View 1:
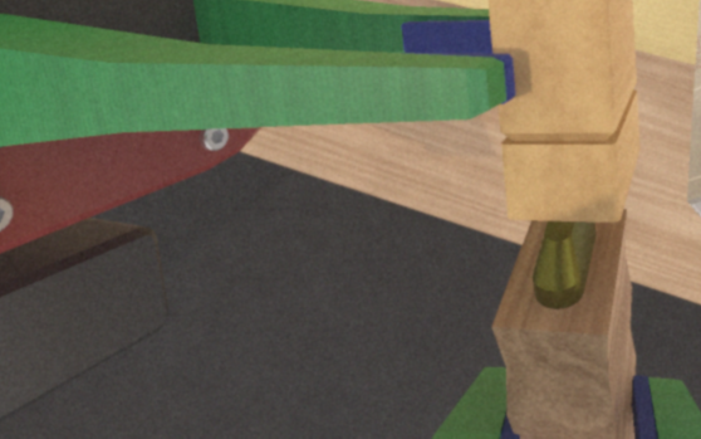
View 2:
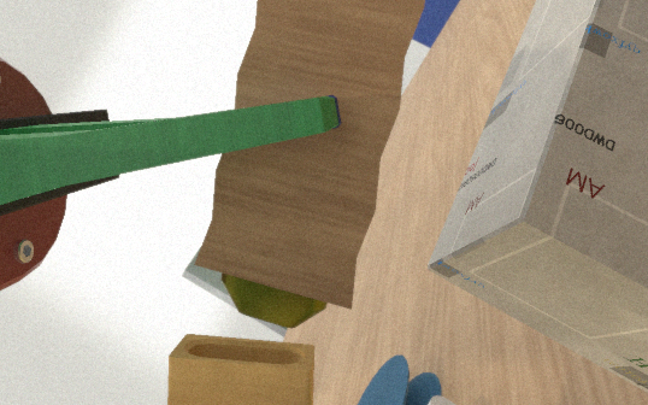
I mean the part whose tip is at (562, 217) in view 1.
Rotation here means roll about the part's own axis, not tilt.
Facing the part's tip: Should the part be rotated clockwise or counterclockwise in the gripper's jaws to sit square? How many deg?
counterclockwise, 7°

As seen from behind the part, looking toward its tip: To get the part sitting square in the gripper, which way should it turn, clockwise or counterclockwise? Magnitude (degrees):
clockwise, 7°
